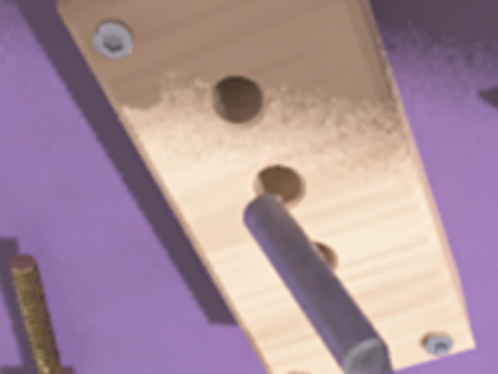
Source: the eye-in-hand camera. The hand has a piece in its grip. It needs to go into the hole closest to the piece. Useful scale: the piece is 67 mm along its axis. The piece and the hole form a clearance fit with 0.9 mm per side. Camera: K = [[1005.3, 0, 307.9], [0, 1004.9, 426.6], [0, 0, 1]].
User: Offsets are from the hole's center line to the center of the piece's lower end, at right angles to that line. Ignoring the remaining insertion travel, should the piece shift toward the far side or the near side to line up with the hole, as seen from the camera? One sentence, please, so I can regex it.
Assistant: It should shift toward the near side.

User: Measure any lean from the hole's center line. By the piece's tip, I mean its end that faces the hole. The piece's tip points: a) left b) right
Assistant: a

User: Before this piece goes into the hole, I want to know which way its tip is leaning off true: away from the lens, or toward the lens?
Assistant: Away from the lens

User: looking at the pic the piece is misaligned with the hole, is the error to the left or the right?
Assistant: to the right

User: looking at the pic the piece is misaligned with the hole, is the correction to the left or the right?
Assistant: to the left

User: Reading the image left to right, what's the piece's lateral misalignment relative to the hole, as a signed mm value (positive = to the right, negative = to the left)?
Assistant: +3.0 mm
